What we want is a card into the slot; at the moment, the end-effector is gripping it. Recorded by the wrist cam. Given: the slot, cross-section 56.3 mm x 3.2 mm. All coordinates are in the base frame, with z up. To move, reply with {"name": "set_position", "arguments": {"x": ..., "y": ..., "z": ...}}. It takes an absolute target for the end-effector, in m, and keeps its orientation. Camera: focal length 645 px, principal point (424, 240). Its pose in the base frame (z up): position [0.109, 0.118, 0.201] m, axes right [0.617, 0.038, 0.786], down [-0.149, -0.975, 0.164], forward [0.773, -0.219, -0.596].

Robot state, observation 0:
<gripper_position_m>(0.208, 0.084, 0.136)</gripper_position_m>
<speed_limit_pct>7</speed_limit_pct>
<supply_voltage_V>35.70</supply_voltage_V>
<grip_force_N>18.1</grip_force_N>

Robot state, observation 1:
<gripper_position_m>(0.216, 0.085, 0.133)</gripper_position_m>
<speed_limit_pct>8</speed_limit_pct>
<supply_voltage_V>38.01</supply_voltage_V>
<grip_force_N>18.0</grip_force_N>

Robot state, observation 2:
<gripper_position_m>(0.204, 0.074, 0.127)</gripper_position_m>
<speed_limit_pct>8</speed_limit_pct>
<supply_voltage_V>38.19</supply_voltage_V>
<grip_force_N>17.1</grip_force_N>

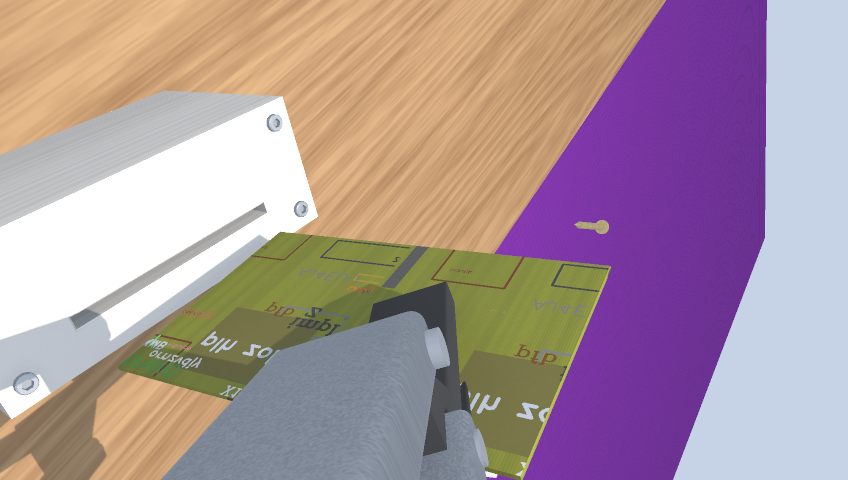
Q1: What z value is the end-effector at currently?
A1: 0.127 m
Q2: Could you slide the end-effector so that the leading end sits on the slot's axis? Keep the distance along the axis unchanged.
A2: {"name": "set_position", "arguments": {"x": 0.206, "y": 0.079, "z": 0.127}}
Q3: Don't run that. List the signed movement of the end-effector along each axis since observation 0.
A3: (-0.004, -0.010, -0.009)
